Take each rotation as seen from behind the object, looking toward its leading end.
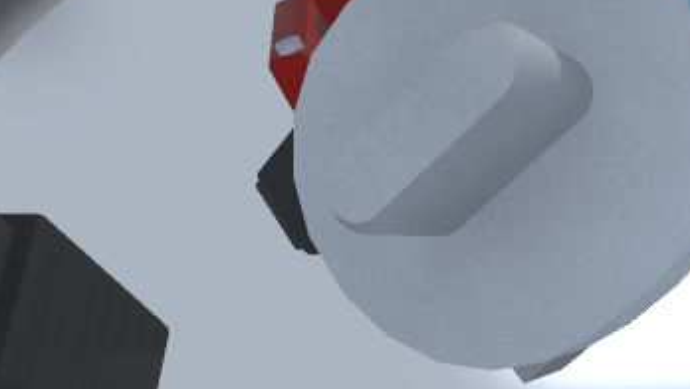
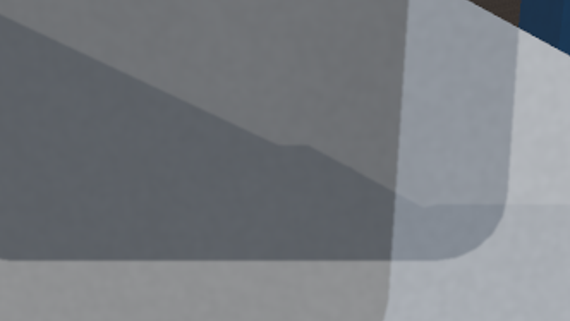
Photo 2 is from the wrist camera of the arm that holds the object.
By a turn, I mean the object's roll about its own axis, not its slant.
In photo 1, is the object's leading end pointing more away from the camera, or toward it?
Toward
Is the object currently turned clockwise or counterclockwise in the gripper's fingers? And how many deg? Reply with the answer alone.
Clockwise, 27 deg
